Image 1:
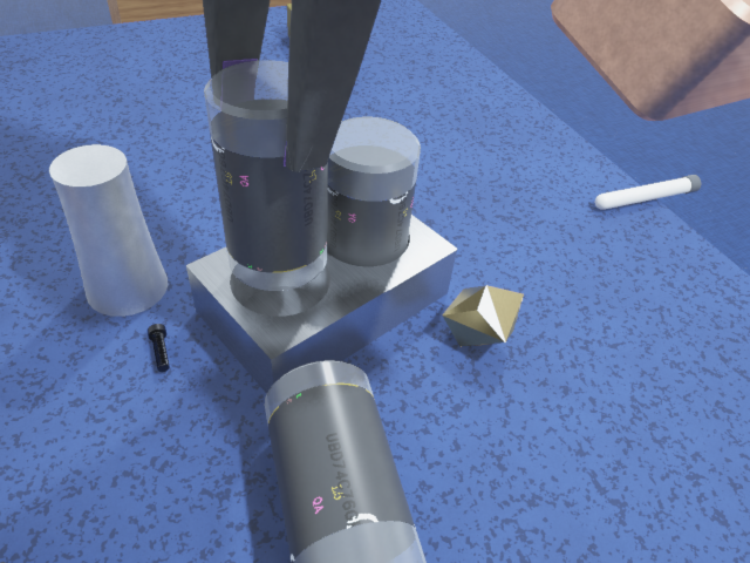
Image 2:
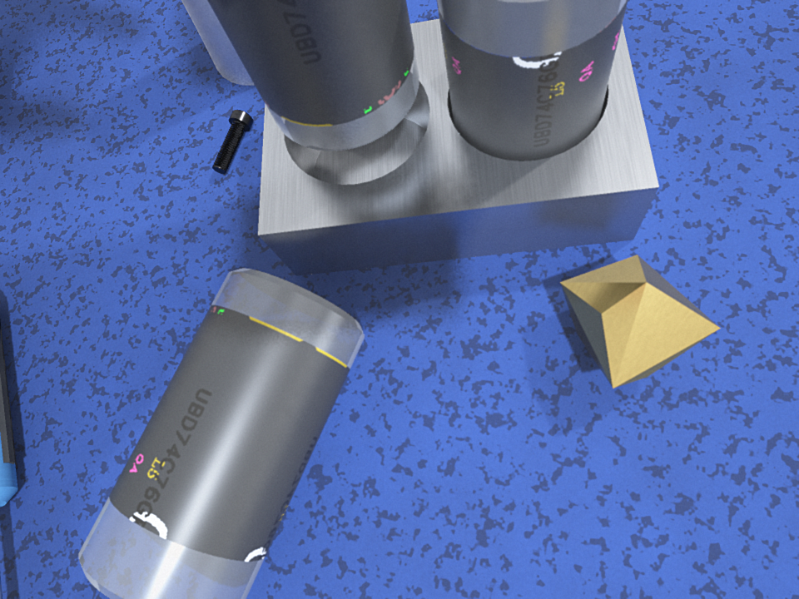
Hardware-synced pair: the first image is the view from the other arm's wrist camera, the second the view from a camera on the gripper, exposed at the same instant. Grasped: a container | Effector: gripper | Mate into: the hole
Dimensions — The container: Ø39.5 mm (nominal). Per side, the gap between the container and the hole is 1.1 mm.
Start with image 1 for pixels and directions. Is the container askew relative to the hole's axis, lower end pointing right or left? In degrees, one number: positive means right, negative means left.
0
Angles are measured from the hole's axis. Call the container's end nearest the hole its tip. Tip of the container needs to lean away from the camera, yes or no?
Yes
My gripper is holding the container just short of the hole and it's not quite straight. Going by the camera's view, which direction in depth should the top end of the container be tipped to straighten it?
Toward the camera
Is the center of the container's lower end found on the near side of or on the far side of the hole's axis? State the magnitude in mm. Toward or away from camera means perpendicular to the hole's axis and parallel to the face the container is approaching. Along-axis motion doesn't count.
0.5 mm to the far side
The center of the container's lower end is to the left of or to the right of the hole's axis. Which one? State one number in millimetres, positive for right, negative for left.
-0.4
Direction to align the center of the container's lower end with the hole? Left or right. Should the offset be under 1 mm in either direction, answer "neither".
neither
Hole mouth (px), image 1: [280, 278]
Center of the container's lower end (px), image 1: [278, 260]
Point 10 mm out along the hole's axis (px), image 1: [279, 261]
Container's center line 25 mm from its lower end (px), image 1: [275, 211]
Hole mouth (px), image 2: [355, 118]
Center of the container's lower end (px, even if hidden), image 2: [345, 92]
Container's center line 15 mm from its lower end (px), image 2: [329, 48]
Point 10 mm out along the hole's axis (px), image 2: [345, 94]
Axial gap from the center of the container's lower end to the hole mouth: 10.0 mm
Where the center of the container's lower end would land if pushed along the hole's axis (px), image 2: [354, 116]
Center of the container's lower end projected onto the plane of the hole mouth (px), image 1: [279, 277]
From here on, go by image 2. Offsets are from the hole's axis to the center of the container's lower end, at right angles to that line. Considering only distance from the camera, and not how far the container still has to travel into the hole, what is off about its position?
It is too far from the camera
